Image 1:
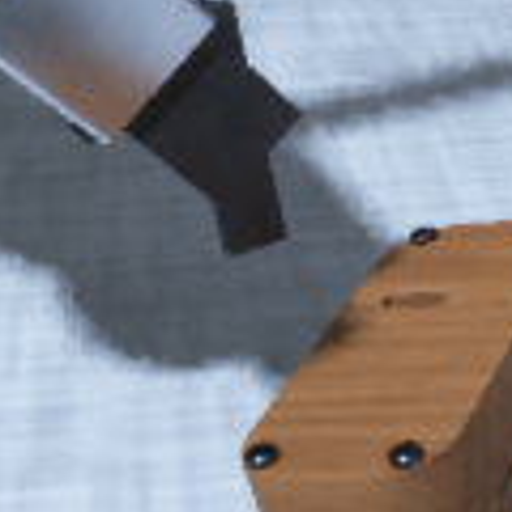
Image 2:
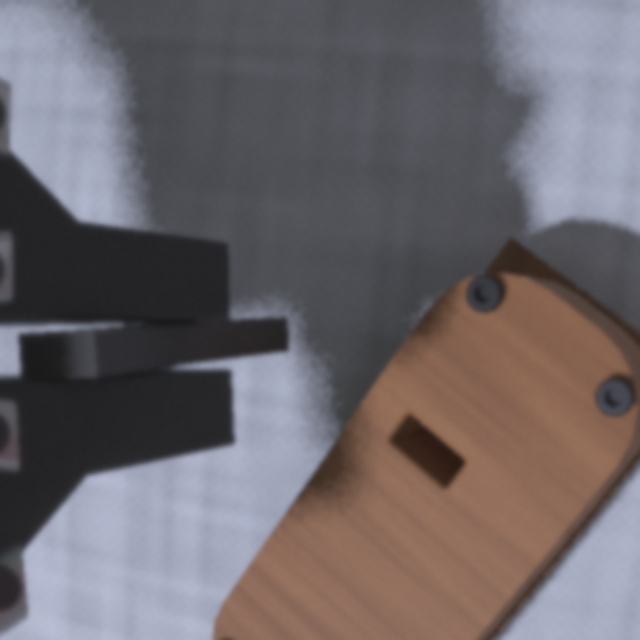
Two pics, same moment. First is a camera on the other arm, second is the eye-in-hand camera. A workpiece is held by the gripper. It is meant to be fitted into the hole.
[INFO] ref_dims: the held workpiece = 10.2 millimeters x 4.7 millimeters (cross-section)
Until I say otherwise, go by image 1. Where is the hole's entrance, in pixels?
(414, 298)
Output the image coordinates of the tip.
(255, 243)
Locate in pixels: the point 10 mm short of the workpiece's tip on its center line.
(241, 187)
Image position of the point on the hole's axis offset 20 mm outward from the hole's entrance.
(385, 183)
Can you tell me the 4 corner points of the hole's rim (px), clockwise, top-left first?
(388, 292), (450, 289), (439, 304), (378, 306)
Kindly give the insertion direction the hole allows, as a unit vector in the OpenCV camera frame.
[0.17, 0.90, 0.41]
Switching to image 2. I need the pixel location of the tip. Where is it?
(254, 335)
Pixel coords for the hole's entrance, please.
(426, 450)
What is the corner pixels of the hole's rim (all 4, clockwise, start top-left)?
(408, 411), (466, 461), (445, 489), (387, 440)
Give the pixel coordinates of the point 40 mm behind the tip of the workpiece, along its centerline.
(56, 354)
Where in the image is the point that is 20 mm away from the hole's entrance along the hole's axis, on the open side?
(362, 470)
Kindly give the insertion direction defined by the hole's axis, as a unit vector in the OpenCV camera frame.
[0.37, 0.00, 0.93]
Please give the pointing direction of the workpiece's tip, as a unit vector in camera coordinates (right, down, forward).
[0.34, -0.03, 0.94]
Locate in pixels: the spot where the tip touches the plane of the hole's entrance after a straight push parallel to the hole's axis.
(295, 334)
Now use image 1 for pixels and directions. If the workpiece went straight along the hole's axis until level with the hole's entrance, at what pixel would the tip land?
(272, 303)
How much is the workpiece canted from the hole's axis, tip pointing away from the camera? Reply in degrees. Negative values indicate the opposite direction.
+2
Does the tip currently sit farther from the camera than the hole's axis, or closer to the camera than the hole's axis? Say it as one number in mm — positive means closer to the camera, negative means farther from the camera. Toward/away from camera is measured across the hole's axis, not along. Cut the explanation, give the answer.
-12
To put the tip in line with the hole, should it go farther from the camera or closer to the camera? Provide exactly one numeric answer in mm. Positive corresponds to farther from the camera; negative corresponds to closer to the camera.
-12
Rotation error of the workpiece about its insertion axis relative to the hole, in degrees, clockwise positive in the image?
-39
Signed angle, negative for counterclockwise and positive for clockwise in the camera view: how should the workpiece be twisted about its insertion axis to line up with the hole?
39°
